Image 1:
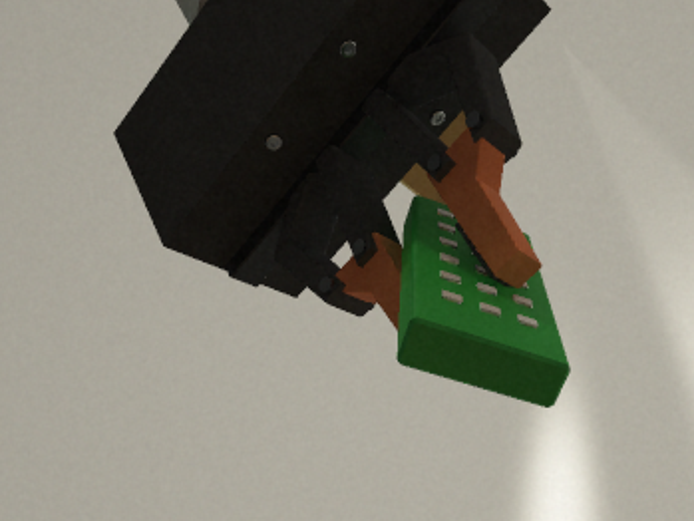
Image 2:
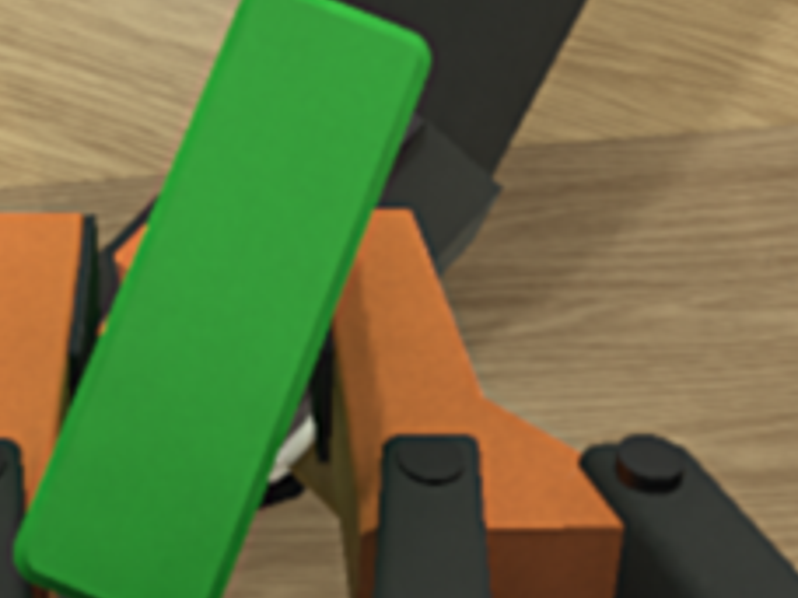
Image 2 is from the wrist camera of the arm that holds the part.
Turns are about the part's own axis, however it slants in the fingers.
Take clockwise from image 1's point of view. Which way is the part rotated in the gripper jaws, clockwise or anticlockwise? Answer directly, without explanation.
anticlockwise
